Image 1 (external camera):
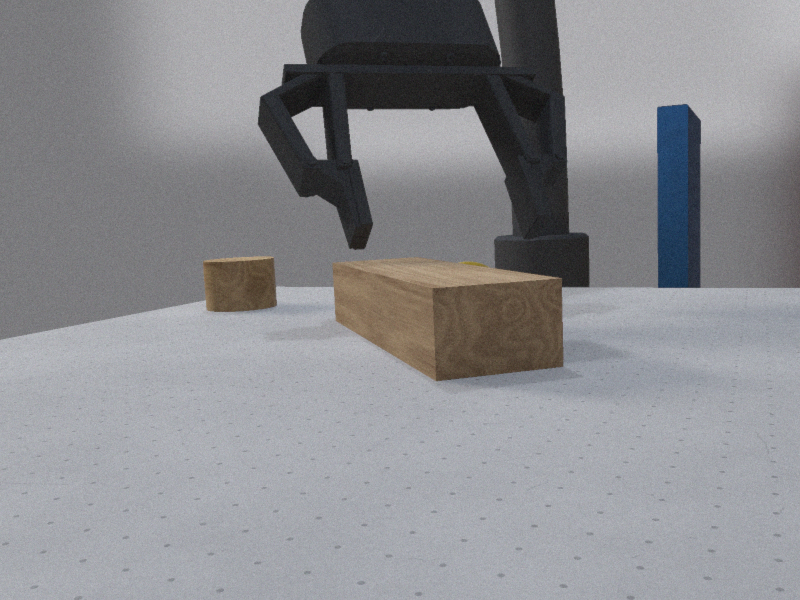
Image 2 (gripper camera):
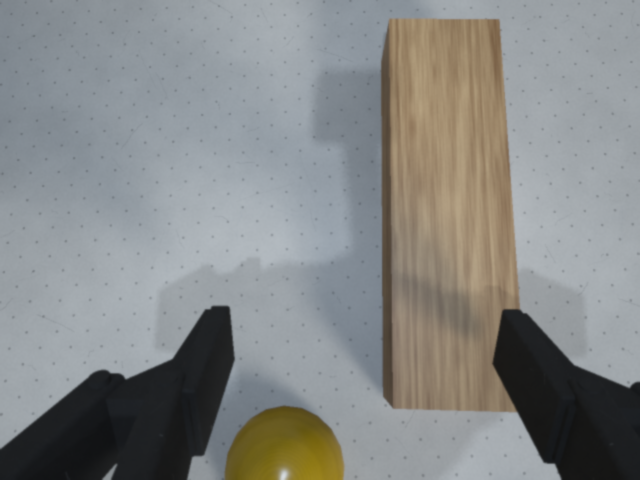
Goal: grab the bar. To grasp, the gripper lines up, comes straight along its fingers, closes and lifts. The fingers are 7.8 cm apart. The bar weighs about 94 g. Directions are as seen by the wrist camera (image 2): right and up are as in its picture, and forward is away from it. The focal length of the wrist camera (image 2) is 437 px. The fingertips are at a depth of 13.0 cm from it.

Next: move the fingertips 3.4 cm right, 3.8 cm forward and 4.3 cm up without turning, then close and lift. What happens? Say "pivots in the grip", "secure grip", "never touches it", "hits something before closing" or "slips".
secure grip

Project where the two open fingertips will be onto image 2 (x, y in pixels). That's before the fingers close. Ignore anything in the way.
(339, 201) and (544, 203)

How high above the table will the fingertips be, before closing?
1.0 cm
